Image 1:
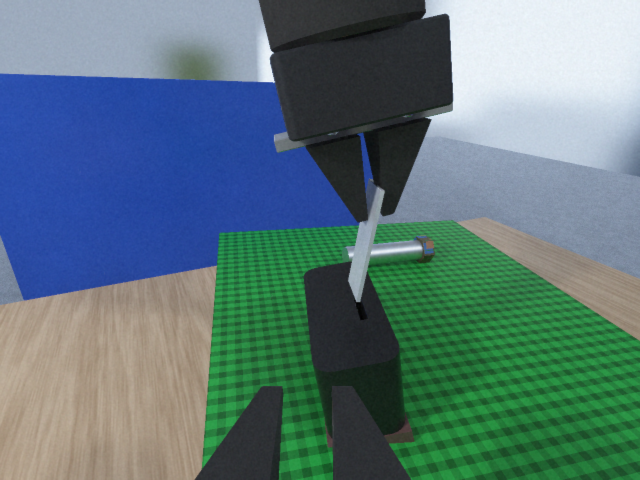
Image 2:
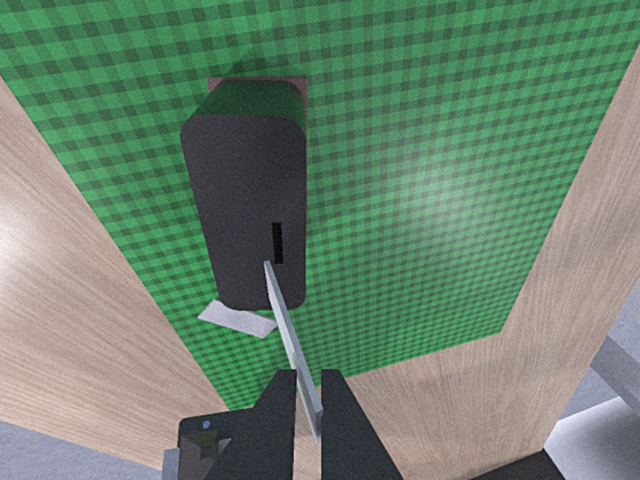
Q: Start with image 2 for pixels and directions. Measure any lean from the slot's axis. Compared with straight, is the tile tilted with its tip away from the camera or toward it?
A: It's tilted with its tip away from the camera.
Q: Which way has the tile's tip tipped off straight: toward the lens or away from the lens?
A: Away from the lens, by 3°.
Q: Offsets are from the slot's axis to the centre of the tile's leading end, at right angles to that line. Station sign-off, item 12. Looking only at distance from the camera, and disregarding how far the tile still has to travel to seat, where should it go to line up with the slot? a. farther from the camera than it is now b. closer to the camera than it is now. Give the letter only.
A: b
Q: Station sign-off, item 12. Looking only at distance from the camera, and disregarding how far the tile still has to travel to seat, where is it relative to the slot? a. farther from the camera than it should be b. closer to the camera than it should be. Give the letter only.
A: a
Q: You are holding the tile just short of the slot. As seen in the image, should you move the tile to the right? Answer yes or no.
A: Yes
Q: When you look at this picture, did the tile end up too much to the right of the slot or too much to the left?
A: left
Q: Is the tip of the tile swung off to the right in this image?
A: No.
